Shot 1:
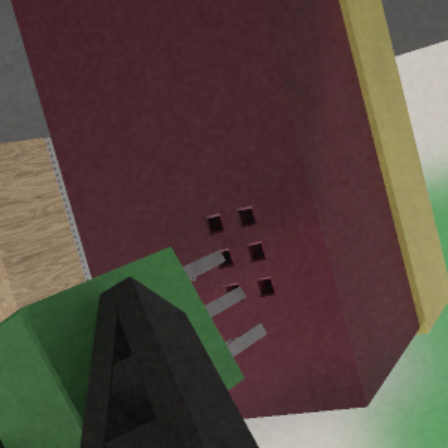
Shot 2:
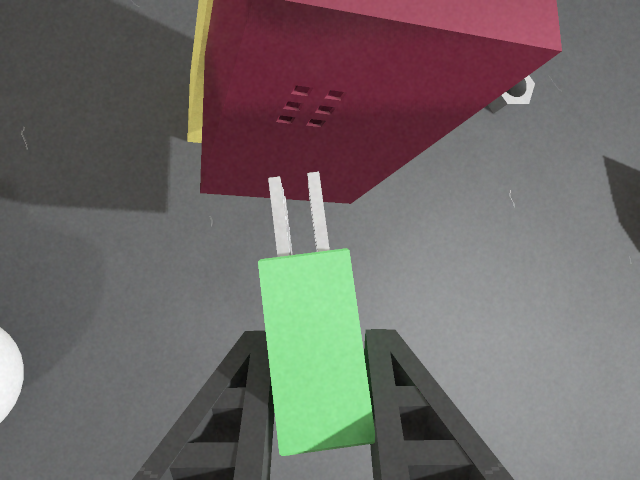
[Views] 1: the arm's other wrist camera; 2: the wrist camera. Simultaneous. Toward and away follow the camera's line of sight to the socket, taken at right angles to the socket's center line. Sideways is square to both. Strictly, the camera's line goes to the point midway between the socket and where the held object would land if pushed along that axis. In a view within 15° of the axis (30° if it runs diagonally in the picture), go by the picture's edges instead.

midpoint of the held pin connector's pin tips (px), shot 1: (224, 302)
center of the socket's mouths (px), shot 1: (239, 255)
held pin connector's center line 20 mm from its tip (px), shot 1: (123, 359)
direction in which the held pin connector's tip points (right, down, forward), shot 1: [0.53, -0.24, 0.81]
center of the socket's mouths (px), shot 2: (309, 108)
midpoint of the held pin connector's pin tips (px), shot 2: (295, 186)
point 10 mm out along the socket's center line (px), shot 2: (309, 170)
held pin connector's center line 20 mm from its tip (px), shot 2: (313, 330)
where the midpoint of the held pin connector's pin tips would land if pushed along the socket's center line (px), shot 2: (295, 95)
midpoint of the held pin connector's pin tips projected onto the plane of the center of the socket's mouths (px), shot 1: (265, 275)
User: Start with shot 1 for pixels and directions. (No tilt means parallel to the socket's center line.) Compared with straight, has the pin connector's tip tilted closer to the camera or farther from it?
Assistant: Closer to the camera.
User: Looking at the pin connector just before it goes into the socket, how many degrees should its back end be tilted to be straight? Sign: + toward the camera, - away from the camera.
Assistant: +7°
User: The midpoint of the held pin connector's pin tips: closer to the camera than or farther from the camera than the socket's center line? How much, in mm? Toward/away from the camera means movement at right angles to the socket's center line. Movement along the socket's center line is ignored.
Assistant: 1.9 mm closer
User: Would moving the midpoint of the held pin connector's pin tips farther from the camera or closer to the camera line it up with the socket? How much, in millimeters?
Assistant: 1.9 mm farther
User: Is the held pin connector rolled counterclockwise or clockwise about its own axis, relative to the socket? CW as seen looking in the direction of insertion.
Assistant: counterclockwise
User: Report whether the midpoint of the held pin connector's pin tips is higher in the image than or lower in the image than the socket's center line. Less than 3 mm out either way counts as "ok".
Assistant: lower
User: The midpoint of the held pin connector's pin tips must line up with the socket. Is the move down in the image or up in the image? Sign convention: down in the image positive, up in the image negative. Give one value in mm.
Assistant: -4.3
